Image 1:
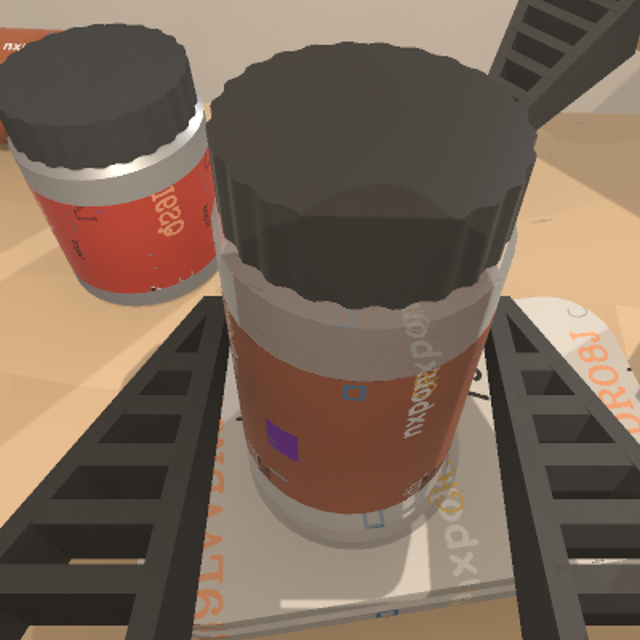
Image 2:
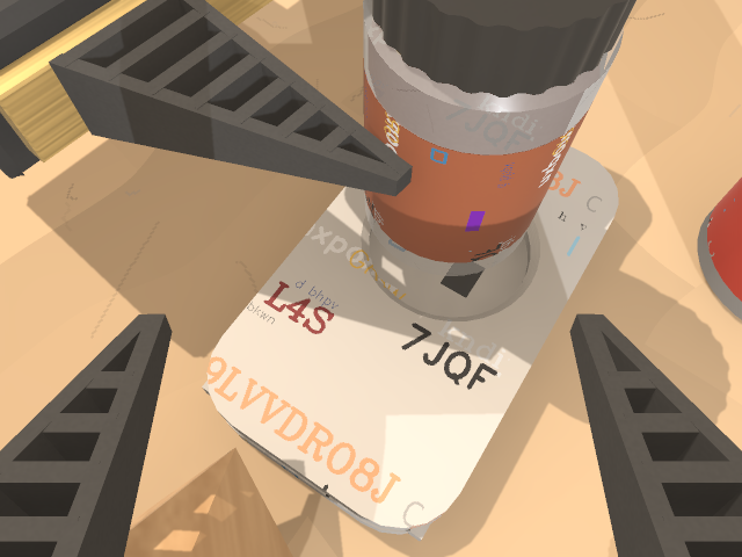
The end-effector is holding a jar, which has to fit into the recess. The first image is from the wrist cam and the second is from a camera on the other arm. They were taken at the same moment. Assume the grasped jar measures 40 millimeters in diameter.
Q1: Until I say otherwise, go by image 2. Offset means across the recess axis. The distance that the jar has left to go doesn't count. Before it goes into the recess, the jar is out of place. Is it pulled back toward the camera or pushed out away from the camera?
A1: Pushed out
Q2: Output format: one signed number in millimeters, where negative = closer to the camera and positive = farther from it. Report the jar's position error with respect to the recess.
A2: 2.9
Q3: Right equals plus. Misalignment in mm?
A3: -2.8 mm
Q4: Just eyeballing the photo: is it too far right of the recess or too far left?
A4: It's too far left.
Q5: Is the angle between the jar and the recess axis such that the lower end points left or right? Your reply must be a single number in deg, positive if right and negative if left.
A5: -1
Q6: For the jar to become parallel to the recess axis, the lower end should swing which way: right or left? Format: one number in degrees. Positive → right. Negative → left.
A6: 1
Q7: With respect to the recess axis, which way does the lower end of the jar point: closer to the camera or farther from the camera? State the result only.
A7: farther
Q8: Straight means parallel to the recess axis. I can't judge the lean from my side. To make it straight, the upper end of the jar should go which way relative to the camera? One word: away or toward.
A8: away
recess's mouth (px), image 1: (353, 438)
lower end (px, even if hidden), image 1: (347, 432)
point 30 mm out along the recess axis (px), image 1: (353, 364)
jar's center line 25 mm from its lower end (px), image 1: (353, 361)
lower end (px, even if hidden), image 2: (446, 204)
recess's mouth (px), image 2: (450, 239)
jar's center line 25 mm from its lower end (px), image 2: (461, 142)
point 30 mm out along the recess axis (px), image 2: (467, 166)
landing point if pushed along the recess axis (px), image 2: (441, 227)
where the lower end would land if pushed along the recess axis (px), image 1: (347, 455)
